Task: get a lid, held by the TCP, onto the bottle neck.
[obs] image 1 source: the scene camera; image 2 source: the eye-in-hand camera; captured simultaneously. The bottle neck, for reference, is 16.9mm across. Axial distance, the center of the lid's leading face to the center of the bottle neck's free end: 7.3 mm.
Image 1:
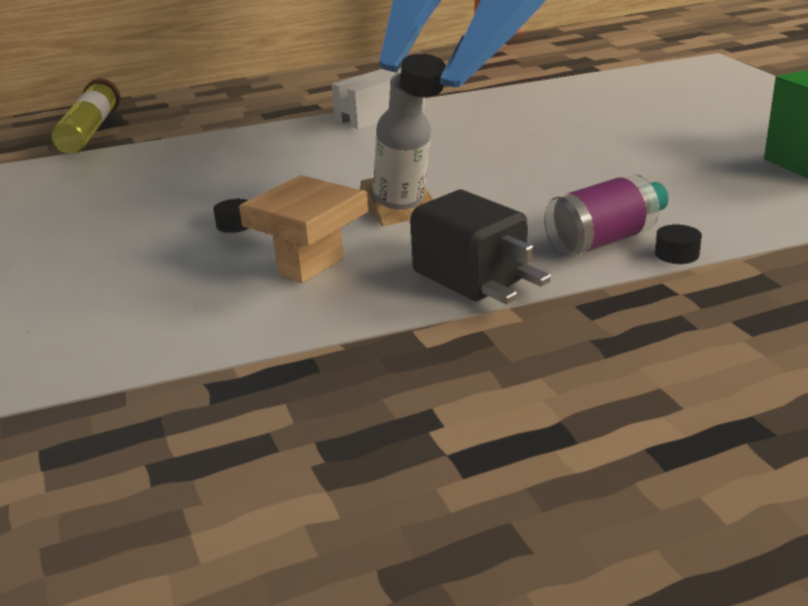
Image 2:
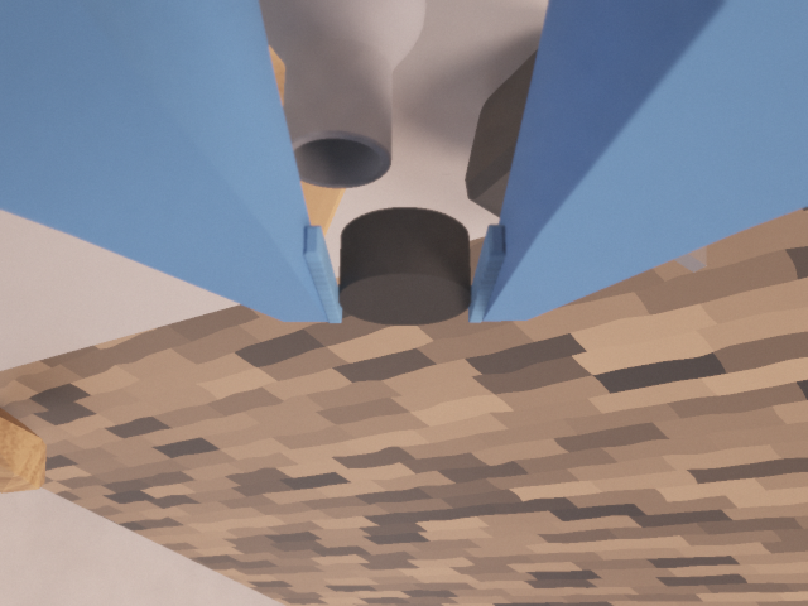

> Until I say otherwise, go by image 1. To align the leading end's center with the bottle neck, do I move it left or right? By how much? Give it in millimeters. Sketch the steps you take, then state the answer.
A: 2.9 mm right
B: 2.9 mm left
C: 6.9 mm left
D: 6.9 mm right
Leading end at (421, 85), bottle neck at (407, 81)
Gap along the axis ≈ 7.3 mm
Pushed straight on, it lands at (420, 98)
Its miss has a component of 14.2 px right
Scale that way ≈ 2.05 px/mm
Offset = 14.2 / 2.05 = 6.9 mm
=> C
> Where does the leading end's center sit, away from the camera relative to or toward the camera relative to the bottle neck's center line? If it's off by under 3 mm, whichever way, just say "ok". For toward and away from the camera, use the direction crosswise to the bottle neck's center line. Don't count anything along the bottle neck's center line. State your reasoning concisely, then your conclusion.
Image 1: leading end at (421, 85), bottle neck at (407, 81)
Image 2: leading end at (404, 238), bottle neck at (336, 162)
Let g be the gap along the axis, d the offset away from image 1's camera, and s the offset to the right in image 1
s ≈ 6.9 mm
In image 1 it looks -1.6 mm out along the axis: 0.83 g + 0.55 d = -1.6
In image 2 it looks 11.5 mm out along the axis: 0.86 g - 0.47 d - 0.18 s = 11.5
Solving: g = 7.2 mm, d = -13.8 mm
=> toward
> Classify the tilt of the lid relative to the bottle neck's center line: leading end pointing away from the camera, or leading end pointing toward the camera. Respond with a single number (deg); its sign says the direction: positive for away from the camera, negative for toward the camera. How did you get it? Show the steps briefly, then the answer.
Leading end at (421, 85)
10 mm back along its center line: (423, 67)
If it were straight, that would be at (423, 67)
The difference has a component of 0.5 px away from the camera
At about 1.19 px/mm, that's 0.5 / 1.19 = 0.4 mm
Its rear end leans asin(0.4 / 10) = 2° that way, so its leading end points toward the camera
=> -2
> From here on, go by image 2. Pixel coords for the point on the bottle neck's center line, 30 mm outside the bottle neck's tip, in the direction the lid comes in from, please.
(330, 351)
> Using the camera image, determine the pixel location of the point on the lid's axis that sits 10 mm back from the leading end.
(404, 294)
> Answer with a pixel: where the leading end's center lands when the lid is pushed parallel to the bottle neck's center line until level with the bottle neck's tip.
(404, 197)
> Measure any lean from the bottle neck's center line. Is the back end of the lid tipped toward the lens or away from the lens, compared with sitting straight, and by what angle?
Toward the lens, 2°
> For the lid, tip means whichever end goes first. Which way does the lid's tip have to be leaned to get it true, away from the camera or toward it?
Toward
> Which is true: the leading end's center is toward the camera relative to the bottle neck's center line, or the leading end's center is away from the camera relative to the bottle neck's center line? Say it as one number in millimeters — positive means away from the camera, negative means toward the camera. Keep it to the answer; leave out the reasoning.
10.9
